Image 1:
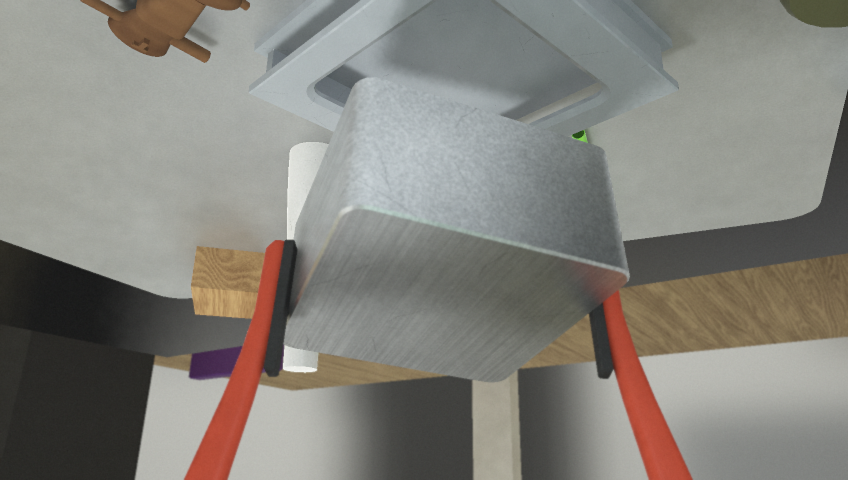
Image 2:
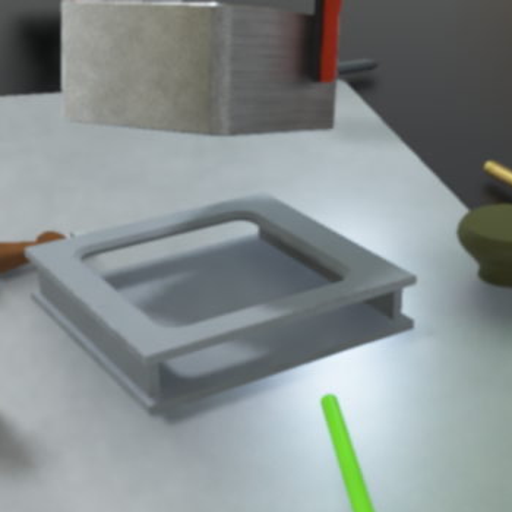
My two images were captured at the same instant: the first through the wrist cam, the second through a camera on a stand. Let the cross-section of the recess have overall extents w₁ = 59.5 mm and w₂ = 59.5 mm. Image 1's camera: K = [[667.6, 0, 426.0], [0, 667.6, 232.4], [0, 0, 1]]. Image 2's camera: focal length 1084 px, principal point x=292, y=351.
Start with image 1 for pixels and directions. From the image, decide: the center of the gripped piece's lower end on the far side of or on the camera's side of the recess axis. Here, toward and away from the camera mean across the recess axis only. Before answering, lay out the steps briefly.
Image 1: leading end at x=439, y=194, recess at x=457, y=94
Image 2: leading end at x=201, y=125, recess at x=210, y=262
Let g be the gap along the axis, d the offset away from image 1's camera, and s the offset to the right in image 1
s ≈ -4.6 mm
In image 1 it looks 23.0 mm out along the axis: 0.84 g + 0.55 d + 0.01 s = 23.0
In image 2 it looks 39.3 mm out along the axis: 0.91 g - 0.39 d - 0.11 s = 39.3
Solving: g = 36.6 mm, d = -14.0 mm
Answer: Camera's side
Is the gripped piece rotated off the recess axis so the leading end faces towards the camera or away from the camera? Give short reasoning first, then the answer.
If it were straight, the gripped piece would be seen about 65° from end-on
It's seen about 51° from end-on
Its tail end leans 65 - 51 = 14° towards the camera, so its leading end points away from the camera
Answer: Away
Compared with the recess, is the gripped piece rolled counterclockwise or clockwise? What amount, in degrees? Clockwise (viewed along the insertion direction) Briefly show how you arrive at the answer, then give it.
Across its leading end, its midline runs from x=320, y=162 to x=546, y=222
Matched to the recess, that would run from x=344, y=133 to x=517, y=243
So it's rolled about 23° counterclockwise
Answer: 23° counterclockwise
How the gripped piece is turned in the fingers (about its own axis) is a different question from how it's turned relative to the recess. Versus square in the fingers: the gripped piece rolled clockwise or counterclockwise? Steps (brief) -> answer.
Across its leading end, its midline runs from x=320, y=162 to x=546, y=222
Square in the fingers, that would run from x=317, y=193 to x=562, y=194
So it's rolled about 23° clockwise
Answer: Clockwise
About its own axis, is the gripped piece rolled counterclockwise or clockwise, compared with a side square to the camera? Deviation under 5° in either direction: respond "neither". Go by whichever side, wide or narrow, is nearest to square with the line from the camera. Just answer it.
Clockwise
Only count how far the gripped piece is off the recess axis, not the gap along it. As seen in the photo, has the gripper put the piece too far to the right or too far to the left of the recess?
It has put it too far to the left.
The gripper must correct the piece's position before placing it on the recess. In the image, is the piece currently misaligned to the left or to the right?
To the left
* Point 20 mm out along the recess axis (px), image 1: x=458, y=159
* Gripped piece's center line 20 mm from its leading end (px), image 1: x=439, y=265
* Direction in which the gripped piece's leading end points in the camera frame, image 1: [0.01, -0.81, 0.58]
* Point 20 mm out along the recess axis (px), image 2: x=207, y=197
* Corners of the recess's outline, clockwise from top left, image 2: x=74, y=251, x=245, y=210, x=352, y=274, x=166, y=327
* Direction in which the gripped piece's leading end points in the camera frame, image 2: [-0.05, 0.96, 0.26]
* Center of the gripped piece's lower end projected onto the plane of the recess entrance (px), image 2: x=206, y=243
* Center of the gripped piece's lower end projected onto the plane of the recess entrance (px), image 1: x=440, y=65
